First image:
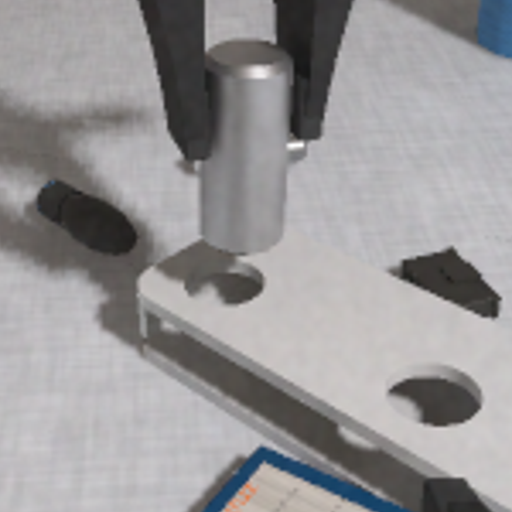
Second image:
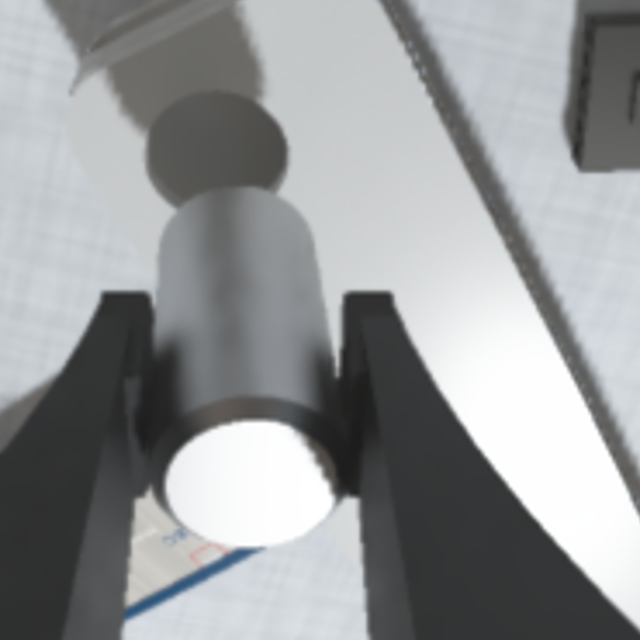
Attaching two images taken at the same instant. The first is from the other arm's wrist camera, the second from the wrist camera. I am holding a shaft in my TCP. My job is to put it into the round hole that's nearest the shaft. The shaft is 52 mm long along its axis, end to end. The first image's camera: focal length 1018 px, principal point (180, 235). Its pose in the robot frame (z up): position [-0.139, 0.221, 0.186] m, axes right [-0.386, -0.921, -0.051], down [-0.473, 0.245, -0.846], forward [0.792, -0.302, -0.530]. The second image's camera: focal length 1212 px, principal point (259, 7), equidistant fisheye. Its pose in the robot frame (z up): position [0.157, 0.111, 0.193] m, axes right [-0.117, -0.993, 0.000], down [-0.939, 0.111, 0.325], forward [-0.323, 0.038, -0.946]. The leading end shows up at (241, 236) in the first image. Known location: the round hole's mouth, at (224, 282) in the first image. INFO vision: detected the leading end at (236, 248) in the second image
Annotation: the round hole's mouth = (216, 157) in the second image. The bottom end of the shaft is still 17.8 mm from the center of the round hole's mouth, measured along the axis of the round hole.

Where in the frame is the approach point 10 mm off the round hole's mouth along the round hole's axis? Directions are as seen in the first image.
(223, 252)
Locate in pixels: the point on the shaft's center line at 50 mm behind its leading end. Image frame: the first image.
(247, 58)
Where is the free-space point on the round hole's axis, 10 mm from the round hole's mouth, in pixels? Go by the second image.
(214, 187)
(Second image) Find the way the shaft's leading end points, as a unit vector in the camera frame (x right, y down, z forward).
[-0.05, -0.33, 0.94]
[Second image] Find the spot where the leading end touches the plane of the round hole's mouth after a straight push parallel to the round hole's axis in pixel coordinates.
(238, 191)
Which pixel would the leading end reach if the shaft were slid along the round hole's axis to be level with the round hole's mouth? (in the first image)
(242, 291)
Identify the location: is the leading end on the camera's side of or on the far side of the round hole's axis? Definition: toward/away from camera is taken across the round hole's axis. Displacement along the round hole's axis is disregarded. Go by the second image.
far side
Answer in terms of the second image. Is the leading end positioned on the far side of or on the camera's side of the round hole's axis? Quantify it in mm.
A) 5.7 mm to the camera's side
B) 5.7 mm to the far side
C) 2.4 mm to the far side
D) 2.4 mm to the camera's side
B
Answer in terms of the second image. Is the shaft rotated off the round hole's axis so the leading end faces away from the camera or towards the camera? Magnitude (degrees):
0°
